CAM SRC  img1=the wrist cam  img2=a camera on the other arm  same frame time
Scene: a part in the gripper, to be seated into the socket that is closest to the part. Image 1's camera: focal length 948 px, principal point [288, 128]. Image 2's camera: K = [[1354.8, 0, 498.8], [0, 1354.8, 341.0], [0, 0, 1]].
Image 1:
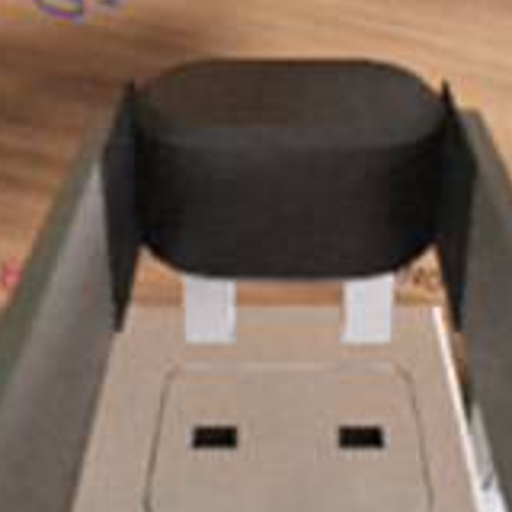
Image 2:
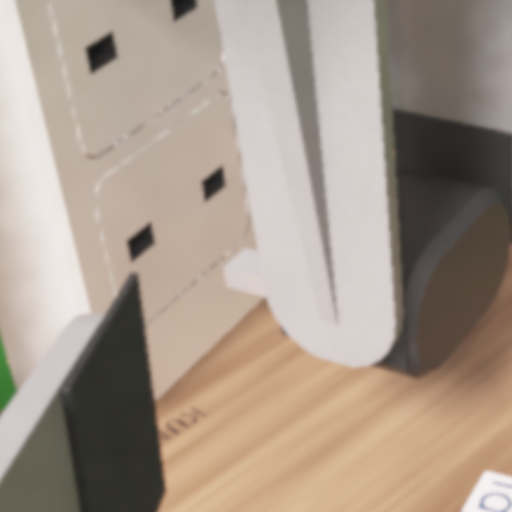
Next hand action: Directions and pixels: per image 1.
It's lined up and straight, so guide it straight in.
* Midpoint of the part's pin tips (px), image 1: [287, 335]
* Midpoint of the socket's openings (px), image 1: [287, 437]
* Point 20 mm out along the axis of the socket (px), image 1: [287, 331]
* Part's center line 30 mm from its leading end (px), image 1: [287, 149]
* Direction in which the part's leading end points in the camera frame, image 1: [0.00, 0.89, 0.45]
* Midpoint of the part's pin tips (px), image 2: [269, 234]
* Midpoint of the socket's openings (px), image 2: [178, 211]
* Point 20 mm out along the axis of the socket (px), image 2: [272, 235]
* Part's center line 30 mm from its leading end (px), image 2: [420, 273]
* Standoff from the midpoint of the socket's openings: 19.3 mm
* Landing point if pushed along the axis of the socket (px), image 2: [178, 211]
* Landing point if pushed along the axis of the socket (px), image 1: [287, 437]
